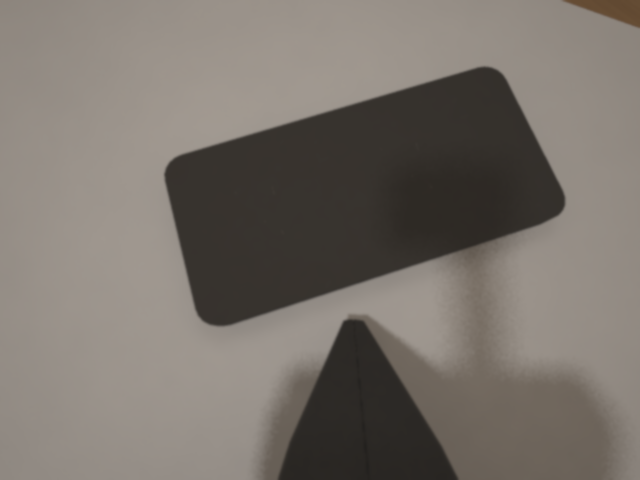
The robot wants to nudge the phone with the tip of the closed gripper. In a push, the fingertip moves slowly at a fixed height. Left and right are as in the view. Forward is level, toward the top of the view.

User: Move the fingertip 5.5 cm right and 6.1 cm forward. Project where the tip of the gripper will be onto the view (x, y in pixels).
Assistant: (488, 169)

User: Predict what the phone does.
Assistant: It slides, and turns counterclockwise by about 15° (seen from above).

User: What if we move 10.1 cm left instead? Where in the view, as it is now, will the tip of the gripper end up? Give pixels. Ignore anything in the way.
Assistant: (75, 325)
